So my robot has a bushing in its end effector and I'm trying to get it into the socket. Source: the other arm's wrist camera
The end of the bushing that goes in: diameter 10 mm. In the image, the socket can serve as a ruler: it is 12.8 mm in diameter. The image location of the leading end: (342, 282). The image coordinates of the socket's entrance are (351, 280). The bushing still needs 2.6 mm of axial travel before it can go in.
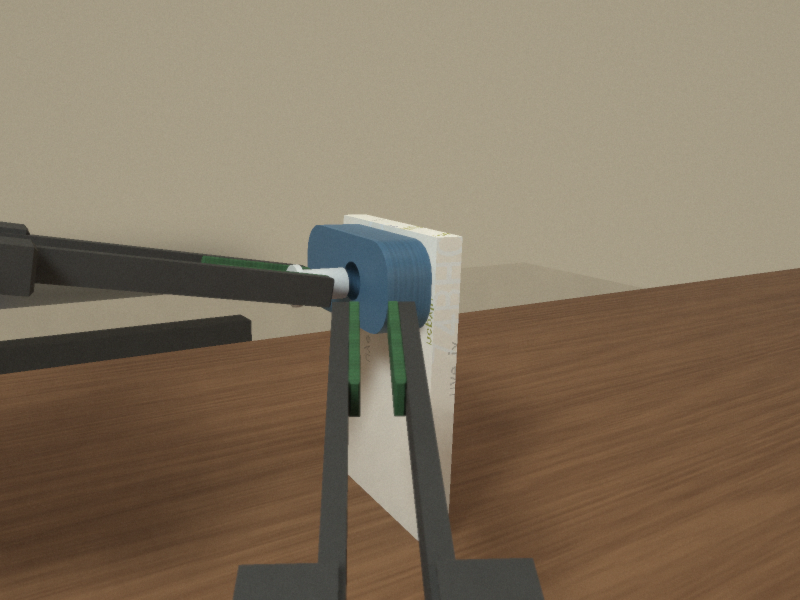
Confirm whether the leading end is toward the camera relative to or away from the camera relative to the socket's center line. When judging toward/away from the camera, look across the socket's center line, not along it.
away
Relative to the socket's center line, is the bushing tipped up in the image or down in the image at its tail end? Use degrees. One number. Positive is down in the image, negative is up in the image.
0
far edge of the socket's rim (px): (343, 281)
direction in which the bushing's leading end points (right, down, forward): [0.88, -0.07, 0.48]
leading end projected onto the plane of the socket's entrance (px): (349, 282)
